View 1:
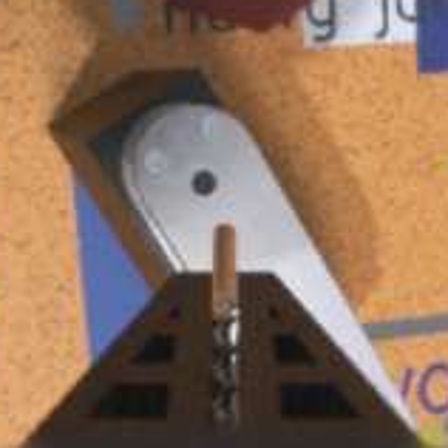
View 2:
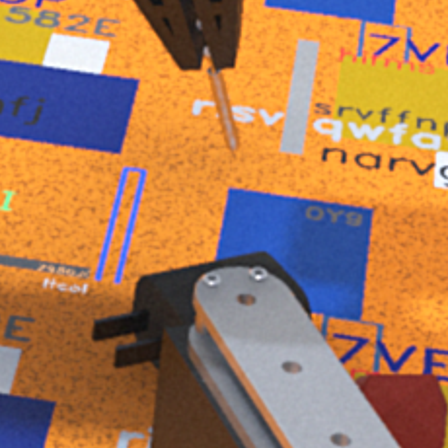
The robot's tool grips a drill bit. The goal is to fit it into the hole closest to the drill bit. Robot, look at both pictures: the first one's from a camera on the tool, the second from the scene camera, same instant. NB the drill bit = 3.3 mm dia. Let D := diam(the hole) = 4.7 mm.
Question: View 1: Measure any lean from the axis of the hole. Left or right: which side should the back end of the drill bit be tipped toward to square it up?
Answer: Right
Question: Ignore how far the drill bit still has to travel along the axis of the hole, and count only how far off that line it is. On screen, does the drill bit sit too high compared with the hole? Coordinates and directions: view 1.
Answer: No
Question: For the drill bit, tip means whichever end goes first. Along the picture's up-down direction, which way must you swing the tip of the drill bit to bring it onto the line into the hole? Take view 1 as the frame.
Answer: Downward
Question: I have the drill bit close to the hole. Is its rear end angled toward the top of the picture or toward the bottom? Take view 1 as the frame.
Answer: Bottom
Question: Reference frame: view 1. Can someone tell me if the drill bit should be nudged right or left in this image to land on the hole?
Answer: It should be nudged right.
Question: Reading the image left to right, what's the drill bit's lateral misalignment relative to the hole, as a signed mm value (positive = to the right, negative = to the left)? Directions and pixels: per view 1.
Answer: -7.0 mm
